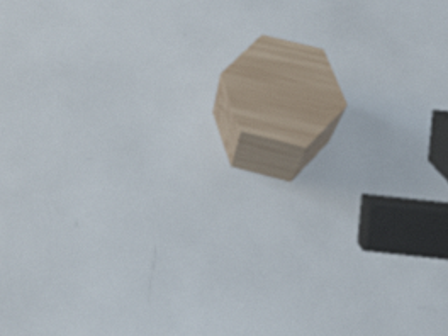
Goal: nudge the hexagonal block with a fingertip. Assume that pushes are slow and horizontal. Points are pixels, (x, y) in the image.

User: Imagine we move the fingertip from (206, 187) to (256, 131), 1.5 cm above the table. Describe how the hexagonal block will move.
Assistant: It slides along with almost no turn.
